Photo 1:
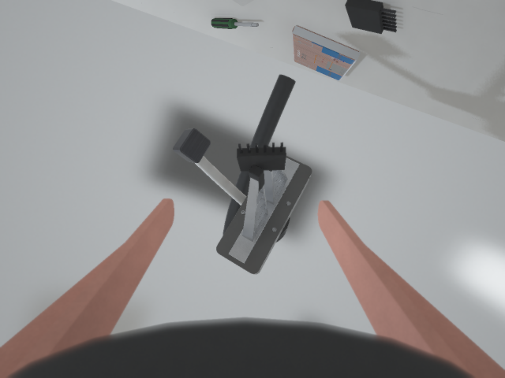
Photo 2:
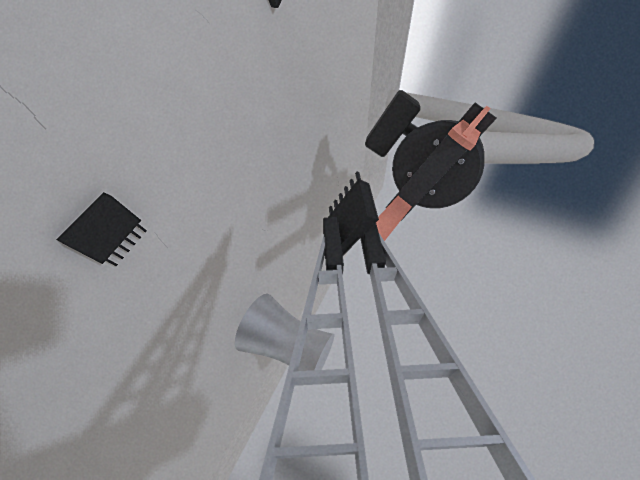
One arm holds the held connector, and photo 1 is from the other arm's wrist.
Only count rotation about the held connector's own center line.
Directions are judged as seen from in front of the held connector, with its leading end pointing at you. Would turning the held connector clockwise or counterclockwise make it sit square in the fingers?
clockwise

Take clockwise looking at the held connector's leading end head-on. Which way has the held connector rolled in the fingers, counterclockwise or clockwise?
counterclockwise

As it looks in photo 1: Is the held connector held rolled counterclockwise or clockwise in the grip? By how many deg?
counterclockwise, 30°

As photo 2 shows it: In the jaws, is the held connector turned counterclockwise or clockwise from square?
clockwise
